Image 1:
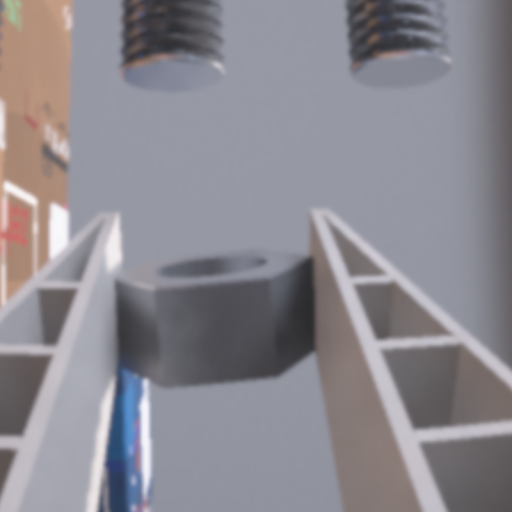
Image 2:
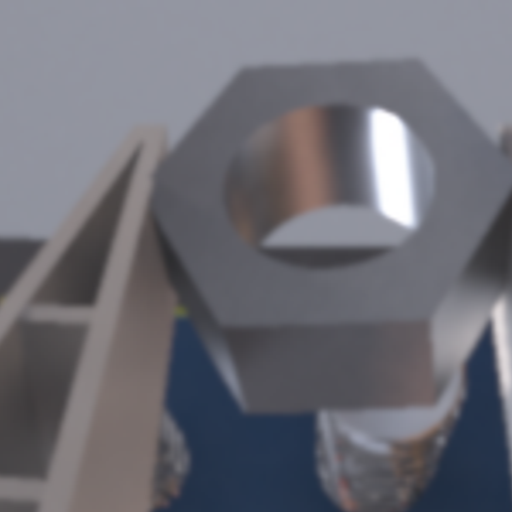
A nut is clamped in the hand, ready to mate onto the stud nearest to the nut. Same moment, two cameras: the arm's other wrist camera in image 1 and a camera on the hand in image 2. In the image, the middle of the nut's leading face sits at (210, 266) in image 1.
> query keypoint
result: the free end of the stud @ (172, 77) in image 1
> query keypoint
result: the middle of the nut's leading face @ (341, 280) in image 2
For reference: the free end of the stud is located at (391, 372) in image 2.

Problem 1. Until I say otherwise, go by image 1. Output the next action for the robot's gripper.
Swing the nut's rear end 5° left and 15° towards the camera, pivoting on its leading end. Shift the nut 5.3 mm left and 0.6 mm towards the camera. Then slide it straight on.
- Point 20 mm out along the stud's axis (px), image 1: (172, 210)
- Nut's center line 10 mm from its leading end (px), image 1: (217, 334)
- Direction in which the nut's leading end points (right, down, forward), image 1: [-0.10, -0.99, 0.06]
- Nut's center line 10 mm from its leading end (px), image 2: (332, 210)
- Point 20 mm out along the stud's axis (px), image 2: (400, 316)
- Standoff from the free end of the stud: 28.1 mm
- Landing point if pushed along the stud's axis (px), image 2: (340, 366)
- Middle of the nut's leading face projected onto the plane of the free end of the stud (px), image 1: (207, 78)
